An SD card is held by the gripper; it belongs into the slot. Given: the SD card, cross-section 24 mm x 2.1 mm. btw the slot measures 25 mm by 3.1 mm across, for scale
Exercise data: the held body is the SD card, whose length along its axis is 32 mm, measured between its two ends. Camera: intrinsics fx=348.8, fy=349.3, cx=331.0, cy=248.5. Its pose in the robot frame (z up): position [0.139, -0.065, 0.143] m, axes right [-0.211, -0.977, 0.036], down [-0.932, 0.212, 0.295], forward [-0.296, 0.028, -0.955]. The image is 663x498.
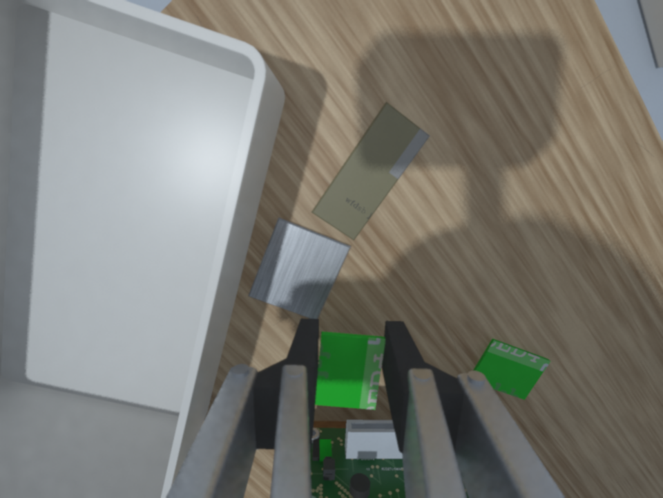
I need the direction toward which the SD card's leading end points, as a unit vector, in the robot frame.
[-0.96, 0.29, 0.00]

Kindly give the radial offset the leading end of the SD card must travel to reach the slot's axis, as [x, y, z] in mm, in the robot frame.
[-4.0, -15.5, -2.4]

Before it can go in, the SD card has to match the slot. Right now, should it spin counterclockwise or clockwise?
counterclockwise

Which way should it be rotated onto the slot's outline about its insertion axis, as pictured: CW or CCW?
CCW

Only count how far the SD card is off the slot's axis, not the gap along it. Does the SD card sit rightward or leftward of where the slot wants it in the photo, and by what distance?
Leftward, 15.3 mm

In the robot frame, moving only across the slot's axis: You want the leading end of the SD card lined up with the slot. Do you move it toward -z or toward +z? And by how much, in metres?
-z, 0.0024 m

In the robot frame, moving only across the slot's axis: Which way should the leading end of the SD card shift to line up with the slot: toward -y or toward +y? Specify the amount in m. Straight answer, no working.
-y, 0.0155 m

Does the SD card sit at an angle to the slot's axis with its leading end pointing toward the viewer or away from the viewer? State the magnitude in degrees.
toward, 1°

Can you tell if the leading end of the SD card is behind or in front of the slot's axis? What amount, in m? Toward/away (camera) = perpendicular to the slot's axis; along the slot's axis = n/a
in front, 0.0053 m

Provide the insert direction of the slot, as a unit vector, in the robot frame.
[-0.97, 0.25, 0.00]

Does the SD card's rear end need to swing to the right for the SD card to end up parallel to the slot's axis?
no

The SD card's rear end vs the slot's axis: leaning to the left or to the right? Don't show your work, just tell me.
right

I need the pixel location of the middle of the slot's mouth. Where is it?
[381, 426]

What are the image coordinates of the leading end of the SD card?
[345, 405]

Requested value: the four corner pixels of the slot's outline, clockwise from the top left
[351, 423], [409, 423], [411, 429], [351, 428]

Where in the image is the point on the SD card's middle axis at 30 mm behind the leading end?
[352, 339]

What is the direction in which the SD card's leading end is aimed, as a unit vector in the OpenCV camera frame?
[-0.08, 0.95, 0.29]

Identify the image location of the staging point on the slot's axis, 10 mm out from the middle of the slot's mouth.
[383, 406]

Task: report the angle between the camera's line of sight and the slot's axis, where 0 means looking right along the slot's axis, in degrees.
47°

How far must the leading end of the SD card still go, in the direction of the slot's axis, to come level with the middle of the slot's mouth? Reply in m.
0.0122 m

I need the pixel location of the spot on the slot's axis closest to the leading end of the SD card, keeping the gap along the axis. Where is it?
[383, 401]

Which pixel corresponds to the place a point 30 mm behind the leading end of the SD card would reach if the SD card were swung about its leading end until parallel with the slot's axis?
[349, 339]

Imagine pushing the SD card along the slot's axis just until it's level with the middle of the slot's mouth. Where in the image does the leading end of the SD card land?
[343, 430]
